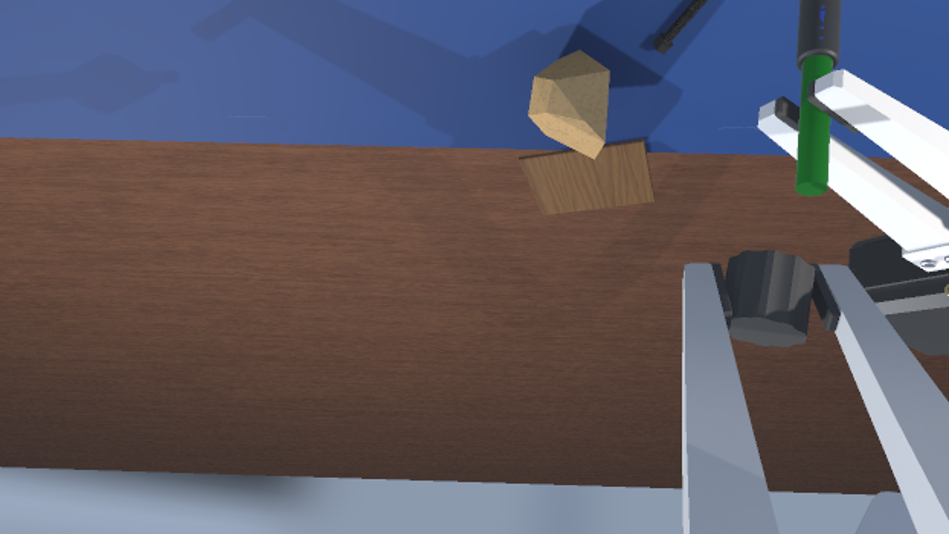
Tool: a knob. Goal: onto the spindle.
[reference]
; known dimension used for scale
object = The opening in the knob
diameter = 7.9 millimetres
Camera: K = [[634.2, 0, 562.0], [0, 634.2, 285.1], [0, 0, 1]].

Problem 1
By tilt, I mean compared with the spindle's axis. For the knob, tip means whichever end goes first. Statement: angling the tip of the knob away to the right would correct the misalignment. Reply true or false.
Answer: false
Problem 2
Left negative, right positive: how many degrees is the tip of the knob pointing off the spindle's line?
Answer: 4°
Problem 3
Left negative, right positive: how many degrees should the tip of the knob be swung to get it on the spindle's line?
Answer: -4°
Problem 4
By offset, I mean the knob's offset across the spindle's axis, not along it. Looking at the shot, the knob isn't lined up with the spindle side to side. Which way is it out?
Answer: Left
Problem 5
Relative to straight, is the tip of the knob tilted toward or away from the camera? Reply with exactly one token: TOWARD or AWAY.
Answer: AWAY
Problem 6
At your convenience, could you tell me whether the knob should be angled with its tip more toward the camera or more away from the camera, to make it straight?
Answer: Toward
